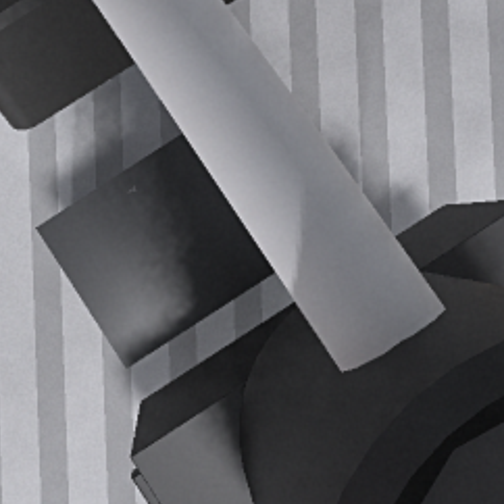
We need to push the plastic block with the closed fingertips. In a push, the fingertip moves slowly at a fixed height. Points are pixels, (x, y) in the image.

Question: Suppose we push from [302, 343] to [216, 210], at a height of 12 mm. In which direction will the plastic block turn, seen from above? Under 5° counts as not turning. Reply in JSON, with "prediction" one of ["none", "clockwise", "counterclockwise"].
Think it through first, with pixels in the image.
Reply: In the image, it goes mostly up.
The center of mass is at [164, 242].
The push's line passes right of the center of mass.
Pushing up, right of the center of mass, turns it counterclockwise.
Answer: {"prediction": "counterclockwise"}
